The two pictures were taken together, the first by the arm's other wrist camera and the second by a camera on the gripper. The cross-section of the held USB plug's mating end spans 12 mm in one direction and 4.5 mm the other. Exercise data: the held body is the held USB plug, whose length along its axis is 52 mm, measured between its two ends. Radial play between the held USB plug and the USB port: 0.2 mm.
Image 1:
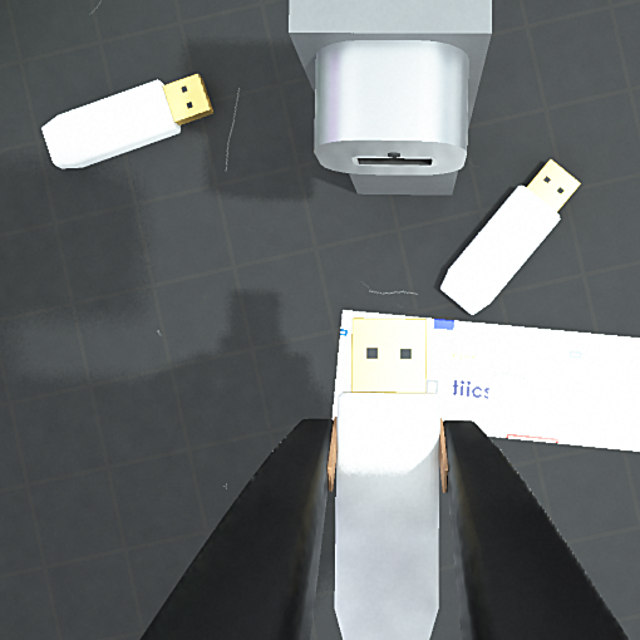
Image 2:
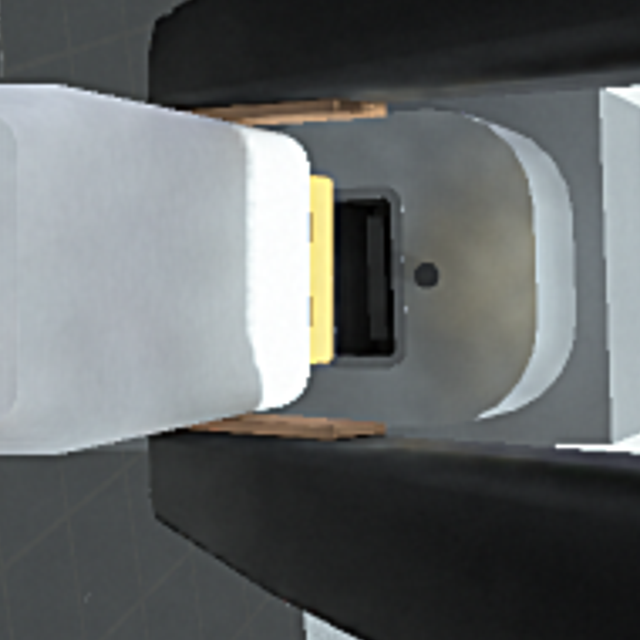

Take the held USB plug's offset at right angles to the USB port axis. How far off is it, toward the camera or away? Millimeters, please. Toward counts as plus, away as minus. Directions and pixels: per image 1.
+4 mm
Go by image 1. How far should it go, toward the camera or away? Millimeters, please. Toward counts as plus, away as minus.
-4 mm
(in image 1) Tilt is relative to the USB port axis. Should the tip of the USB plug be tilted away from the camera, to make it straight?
No
